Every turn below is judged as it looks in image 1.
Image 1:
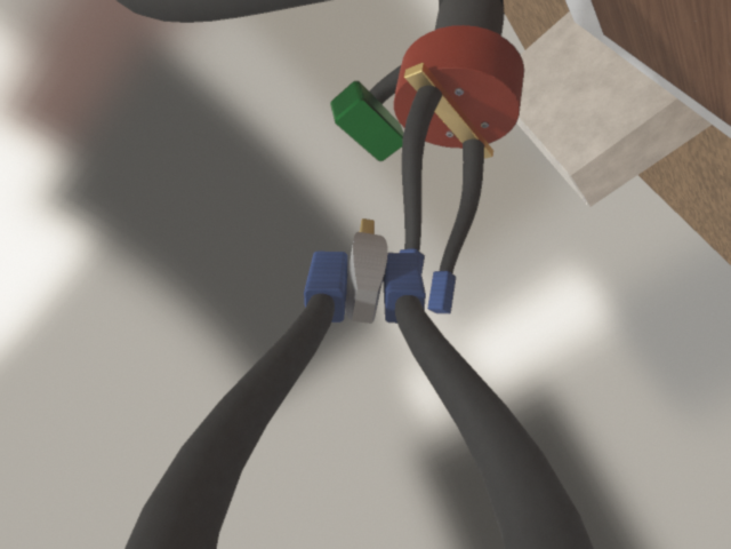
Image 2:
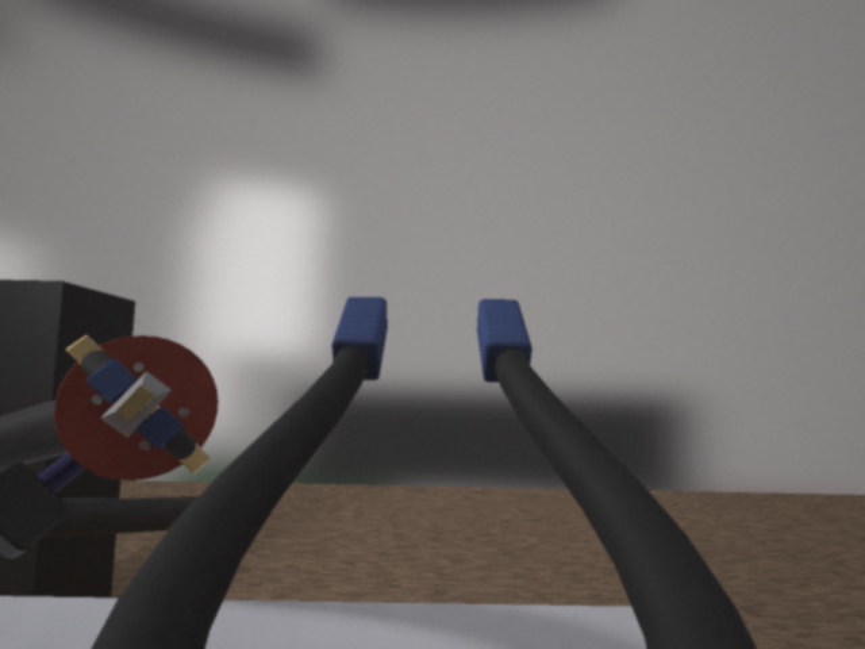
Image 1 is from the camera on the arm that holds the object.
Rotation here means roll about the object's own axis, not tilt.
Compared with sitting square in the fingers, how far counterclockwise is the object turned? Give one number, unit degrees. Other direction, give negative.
-8
